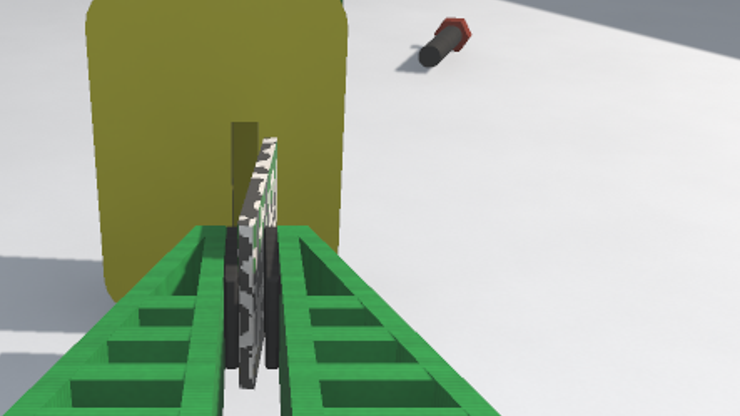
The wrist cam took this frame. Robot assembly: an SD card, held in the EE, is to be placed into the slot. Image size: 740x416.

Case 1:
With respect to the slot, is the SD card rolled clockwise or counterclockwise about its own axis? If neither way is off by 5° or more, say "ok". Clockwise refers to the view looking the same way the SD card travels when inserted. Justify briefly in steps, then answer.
Across its leading end, its midline runs from [263, 207] to [276, 208]
Matched to the slot, that would run from [263, 207] to [276, 208]
So it's rolled about 0°
Answer: ok
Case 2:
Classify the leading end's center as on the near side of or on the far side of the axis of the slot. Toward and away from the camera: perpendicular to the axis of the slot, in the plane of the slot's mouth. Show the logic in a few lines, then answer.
Leading end at [270, 207], slot at [244, 195]
Gap along the axis ≈ 8.4 mm
Pushed straight in, it lands at [269, 187]
Its miss has a component of 7.0 px to the near side
Scale that way ≈ 5.42 px/mm
Offset = 7.0 / 5.42 = 1.3 mm
Answer: near side
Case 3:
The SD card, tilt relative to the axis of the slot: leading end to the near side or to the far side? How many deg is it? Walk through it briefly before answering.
Leading end at [270, 207]
30 mm back along its center line: [248, 302]
If it were straight, that would be at [275, 303]
The difference has a component of 0.2 px to the far side
At about 6.82 px/mm, that's 0.2 / 6.82 = 0.0 mm
Its back end leans asin(0.0 / 30) = 0° that way
Answer: 0°
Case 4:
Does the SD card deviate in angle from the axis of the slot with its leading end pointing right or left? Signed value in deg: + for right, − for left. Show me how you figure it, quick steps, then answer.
Leading end at [270, 207]
30 mm back along its center line: [248, 302]
If it were straight, that would be at [275, 303]
The difference has a component of 26.9 px left
At about 7.82 px/mm, that's 26.9 / 7.82 = 3.4 mm
Its back end leans asin(3.4 / 30) = 7° that way, so its leading end points right
Answer: +7
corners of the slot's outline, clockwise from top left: [231, 121], [257, 121], [257, 263], [232, 263]
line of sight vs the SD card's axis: 25°
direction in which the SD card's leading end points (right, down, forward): [0.11, -0.38, 0.92]
